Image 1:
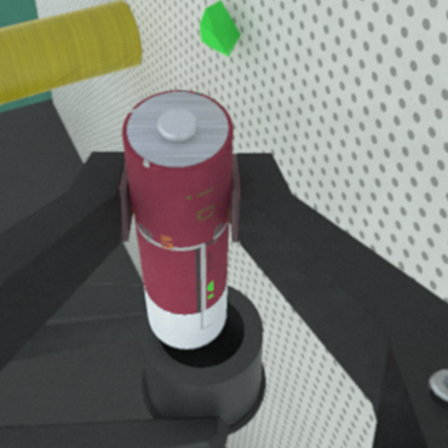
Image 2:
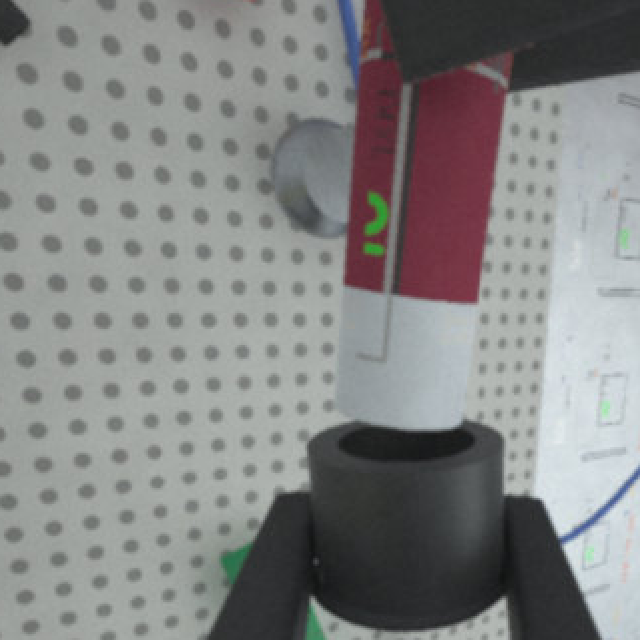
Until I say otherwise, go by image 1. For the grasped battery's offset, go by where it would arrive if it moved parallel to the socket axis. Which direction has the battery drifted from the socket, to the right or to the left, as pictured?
It has drifted to the left.
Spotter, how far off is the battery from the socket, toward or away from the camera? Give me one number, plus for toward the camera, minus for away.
-2 mm
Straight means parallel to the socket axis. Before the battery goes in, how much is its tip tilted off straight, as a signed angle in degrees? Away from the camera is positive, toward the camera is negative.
+9°
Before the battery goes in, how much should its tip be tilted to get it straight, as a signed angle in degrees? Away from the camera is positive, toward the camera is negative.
-9°
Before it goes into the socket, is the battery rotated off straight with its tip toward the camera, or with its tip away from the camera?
It's rotated with its tip away from the camera.
